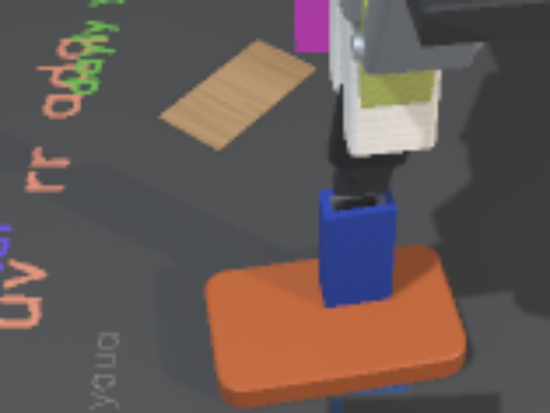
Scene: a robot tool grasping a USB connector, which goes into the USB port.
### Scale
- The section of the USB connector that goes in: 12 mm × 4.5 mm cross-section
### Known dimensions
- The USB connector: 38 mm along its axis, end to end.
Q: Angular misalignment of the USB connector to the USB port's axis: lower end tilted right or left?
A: left

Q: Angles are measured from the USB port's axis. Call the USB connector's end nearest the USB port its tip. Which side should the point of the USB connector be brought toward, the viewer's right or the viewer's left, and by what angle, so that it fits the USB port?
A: The viewer's right, 7°

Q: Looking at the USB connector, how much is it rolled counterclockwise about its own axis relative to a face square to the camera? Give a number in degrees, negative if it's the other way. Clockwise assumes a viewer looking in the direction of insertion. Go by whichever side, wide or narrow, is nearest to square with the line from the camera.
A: 20

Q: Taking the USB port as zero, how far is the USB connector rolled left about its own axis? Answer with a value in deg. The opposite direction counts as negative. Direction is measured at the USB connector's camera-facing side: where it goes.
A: 2

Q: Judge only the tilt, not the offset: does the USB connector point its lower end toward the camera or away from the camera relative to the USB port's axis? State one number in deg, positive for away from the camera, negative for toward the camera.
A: 8

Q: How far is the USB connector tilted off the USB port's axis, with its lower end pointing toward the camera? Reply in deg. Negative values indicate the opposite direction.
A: -8

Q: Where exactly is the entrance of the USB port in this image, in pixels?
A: (357, 200)

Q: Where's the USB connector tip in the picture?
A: (359, 187)

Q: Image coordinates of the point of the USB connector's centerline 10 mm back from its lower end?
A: (365, 160)

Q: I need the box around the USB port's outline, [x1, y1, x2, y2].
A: [328, 188, 386, 211]

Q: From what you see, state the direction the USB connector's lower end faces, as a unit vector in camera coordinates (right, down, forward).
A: [-0.08, 0.65, 0.76]

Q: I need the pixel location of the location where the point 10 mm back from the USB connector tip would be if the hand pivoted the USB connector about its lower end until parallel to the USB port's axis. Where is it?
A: (360, 155)
